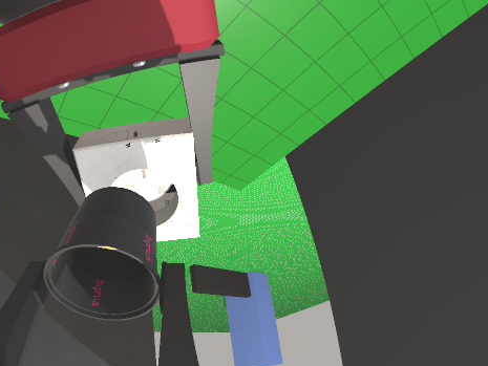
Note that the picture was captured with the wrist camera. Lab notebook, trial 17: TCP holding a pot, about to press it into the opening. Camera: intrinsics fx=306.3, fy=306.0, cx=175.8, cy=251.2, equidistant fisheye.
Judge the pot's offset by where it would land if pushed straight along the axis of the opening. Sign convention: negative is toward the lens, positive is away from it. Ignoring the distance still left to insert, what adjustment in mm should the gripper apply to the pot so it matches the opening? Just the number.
5
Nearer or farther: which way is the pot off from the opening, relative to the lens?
Nearer
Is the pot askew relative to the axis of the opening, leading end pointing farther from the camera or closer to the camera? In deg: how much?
4° closer
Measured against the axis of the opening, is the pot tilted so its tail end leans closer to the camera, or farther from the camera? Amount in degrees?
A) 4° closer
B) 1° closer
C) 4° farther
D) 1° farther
C
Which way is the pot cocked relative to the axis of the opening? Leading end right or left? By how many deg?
3° right
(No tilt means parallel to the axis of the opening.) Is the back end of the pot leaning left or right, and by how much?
Left, 3°
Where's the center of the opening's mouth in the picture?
(143, 200)
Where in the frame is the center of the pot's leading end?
(117, 219)
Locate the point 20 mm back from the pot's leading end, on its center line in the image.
(110, 249)
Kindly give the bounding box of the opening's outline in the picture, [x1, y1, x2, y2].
[108, 169, 178, 228]
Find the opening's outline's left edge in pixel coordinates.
(107, 197)
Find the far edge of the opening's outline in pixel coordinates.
(139, 228)
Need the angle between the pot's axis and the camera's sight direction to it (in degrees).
41
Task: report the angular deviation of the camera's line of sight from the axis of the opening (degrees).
32
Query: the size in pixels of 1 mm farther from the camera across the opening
1.5
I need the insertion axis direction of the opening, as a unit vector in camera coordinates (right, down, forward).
[-0.06, -0.67, 0.74]
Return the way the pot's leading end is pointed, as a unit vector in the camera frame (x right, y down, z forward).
[0.01, -0.71, 0.71]
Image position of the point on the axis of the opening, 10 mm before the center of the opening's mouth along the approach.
(142, 210)
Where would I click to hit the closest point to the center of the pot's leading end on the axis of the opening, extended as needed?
(141, 230)
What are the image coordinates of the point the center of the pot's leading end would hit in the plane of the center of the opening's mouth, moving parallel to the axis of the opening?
(122, 190)
